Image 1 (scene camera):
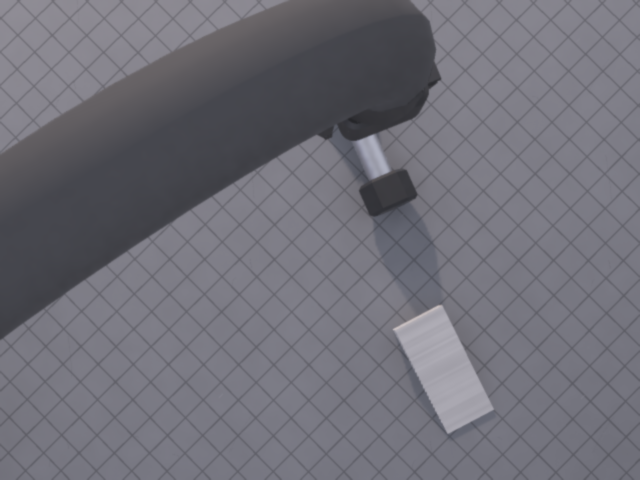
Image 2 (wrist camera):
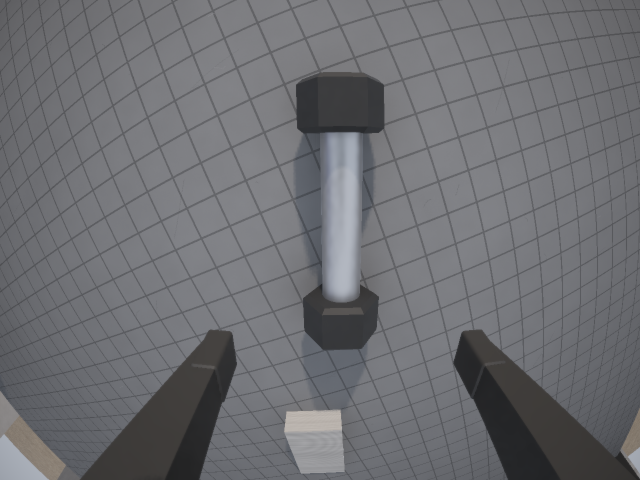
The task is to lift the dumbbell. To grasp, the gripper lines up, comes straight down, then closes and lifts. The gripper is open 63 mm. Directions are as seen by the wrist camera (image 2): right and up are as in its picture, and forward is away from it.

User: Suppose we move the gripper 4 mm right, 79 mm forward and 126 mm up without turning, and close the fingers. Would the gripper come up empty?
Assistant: Yes.

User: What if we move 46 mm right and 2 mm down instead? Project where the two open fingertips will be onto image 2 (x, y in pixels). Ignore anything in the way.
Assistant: (399, 356) and (568, 337)

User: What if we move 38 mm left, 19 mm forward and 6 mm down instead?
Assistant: (150, 338) and (323, 351)

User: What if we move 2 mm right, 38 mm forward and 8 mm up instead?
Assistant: (265, 298) and (425, 298)

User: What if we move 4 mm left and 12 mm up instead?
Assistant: (218, 304) and (446, 307)
